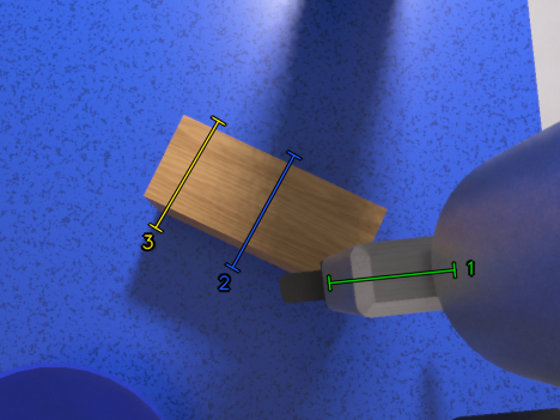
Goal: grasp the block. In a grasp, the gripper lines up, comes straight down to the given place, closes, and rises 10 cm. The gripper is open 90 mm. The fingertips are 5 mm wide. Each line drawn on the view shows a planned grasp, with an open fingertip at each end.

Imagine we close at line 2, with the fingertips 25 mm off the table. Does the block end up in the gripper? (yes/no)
yes
